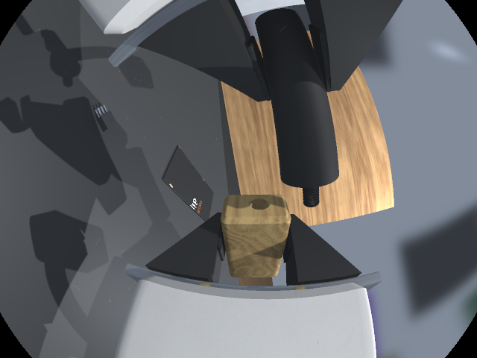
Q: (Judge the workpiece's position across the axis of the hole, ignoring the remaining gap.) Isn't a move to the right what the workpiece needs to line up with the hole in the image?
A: No
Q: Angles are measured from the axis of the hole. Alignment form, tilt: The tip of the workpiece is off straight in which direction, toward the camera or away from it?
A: The tip is off straight by 6° toward the camera.
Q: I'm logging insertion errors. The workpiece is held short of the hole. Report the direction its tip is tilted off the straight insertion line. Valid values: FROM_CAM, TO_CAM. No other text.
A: TO_CAM
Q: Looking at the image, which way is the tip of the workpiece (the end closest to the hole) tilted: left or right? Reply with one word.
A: right
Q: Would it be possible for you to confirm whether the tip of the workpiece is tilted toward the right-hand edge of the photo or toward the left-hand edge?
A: It is tilted toward the right-hand edge.
